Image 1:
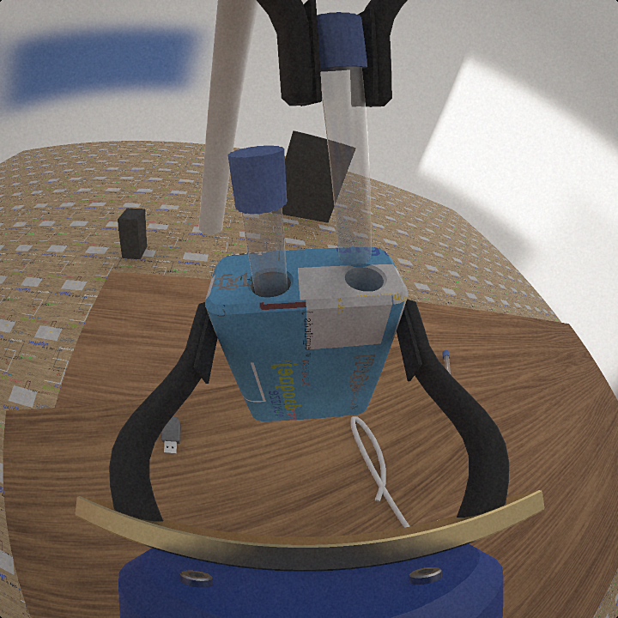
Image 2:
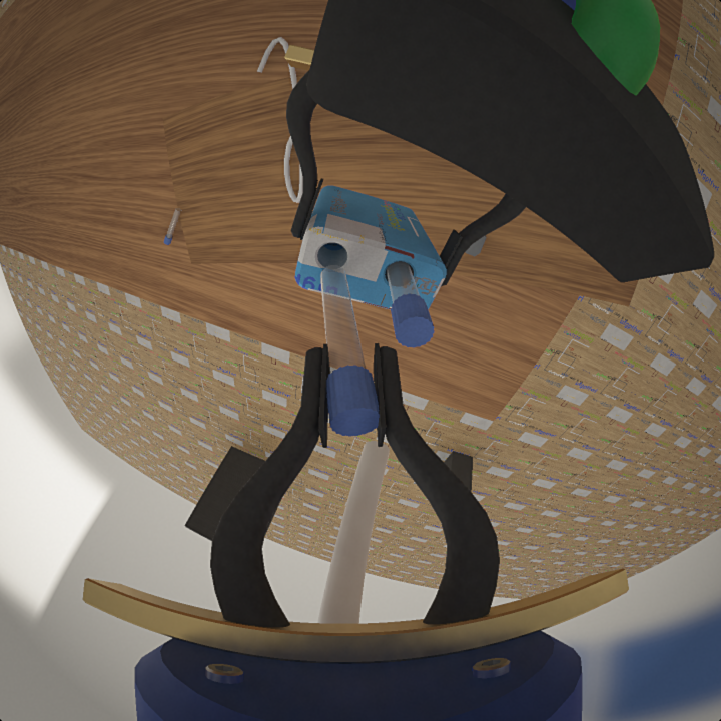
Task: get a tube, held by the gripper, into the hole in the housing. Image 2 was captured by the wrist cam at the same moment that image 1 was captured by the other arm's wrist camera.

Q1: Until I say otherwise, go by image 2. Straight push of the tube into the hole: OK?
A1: No. Swing the tube's back end 7 degrees left, pivoting on its tip. Move the tube 0.9 mm left and 6.0 mm towards the camera. Then guide it straight in.
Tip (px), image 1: [354, 257]
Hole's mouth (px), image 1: [364, 276]
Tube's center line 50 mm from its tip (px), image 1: [340, 73]
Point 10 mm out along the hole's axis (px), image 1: [369, 246]
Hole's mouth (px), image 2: [332, 257]
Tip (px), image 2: [333, 275]
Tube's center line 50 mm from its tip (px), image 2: [348, 377]
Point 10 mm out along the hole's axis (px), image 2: [331, 269]
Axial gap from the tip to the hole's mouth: 2.7 mm
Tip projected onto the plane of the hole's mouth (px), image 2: [333, 271]
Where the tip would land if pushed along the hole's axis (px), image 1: [354, 265]
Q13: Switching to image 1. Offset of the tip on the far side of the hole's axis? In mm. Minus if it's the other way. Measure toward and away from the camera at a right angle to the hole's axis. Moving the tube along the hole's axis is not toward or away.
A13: 4.9
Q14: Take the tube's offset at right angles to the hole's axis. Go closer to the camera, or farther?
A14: Closer.
